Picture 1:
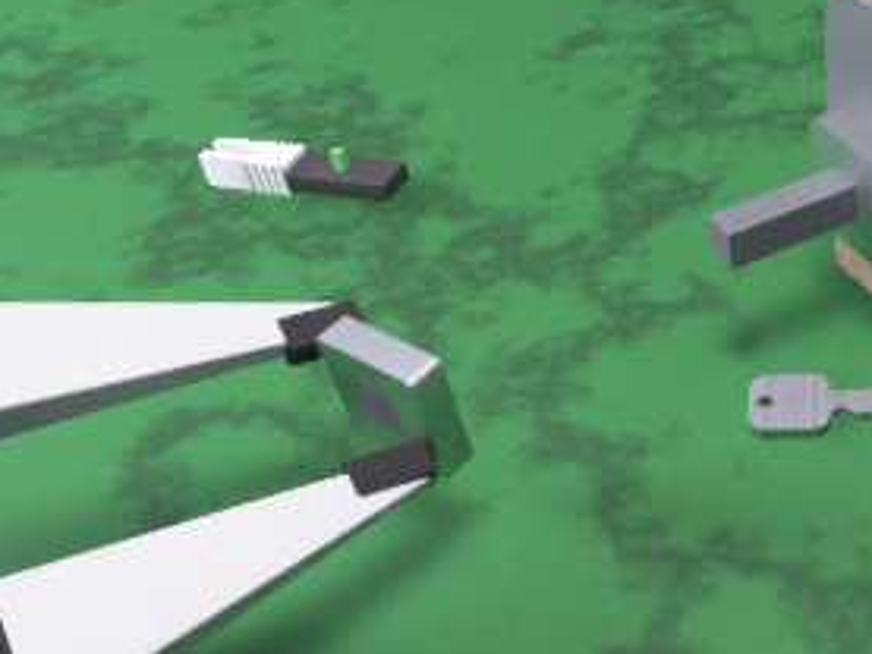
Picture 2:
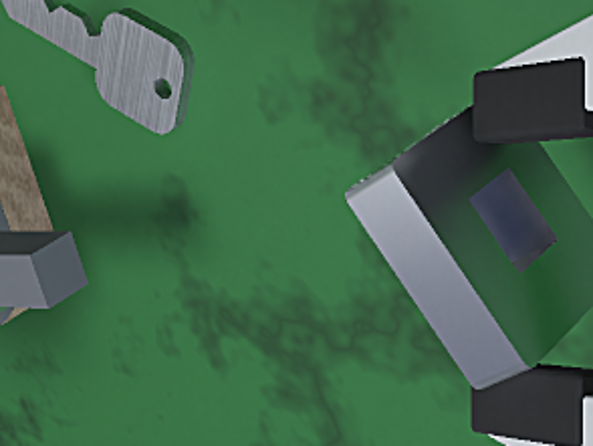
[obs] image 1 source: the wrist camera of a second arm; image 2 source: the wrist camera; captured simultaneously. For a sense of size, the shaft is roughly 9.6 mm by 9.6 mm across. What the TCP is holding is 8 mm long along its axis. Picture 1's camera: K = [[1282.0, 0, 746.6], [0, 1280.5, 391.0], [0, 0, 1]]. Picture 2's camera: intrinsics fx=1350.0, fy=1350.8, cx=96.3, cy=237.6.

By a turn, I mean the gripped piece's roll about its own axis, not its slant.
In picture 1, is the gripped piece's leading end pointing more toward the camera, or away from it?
Away
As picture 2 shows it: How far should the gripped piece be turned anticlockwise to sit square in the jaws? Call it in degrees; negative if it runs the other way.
-26
